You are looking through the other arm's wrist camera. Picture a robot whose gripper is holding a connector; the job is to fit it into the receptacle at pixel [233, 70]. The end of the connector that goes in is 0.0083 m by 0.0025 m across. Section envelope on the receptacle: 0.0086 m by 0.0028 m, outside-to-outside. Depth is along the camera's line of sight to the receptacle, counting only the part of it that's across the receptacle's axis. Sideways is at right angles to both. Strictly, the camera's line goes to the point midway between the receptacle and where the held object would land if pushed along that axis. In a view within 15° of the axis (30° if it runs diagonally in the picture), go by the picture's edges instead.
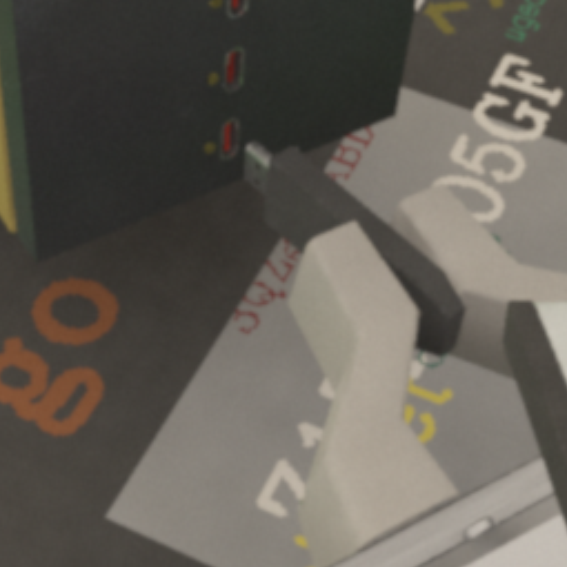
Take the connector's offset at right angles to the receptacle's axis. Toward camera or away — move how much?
5 mm toward the camera.
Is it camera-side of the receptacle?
No.
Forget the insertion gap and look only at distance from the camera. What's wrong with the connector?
Too far from the camera.
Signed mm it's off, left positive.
8 mm
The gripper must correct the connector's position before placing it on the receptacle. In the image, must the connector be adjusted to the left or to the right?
To the right
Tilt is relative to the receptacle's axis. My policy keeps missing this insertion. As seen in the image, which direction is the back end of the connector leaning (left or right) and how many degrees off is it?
Right, 8 degrees
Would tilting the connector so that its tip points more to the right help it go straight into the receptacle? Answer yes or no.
yes
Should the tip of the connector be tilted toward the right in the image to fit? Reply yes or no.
yes
